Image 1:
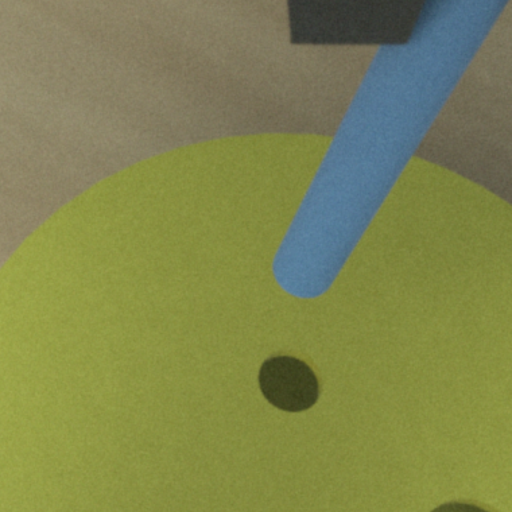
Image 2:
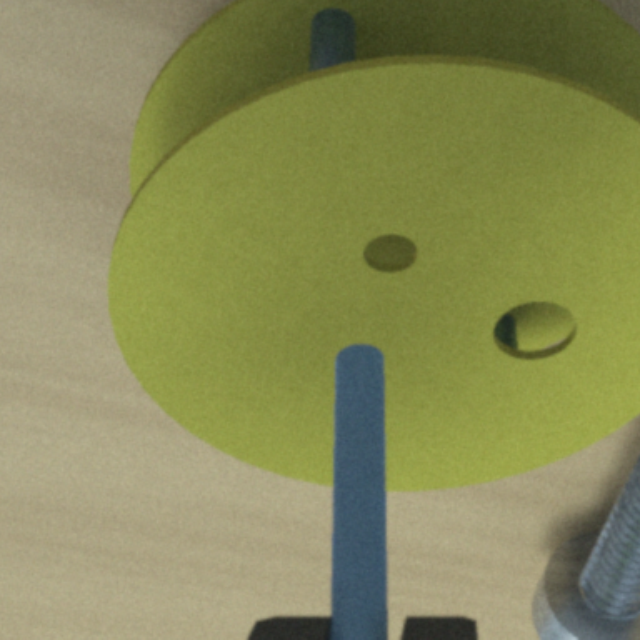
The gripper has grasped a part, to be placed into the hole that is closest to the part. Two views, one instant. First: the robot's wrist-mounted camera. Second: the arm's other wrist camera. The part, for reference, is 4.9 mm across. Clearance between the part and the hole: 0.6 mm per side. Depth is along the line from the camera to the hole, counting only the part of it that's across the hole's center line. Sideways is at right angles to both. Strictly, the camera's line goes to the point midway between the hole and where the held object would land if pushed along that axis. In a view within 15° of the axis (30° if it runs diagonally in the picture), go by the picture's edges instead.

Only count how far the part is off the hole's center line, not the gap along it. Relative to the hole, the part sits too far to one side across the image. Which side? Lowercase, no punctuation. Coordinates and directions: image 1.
left
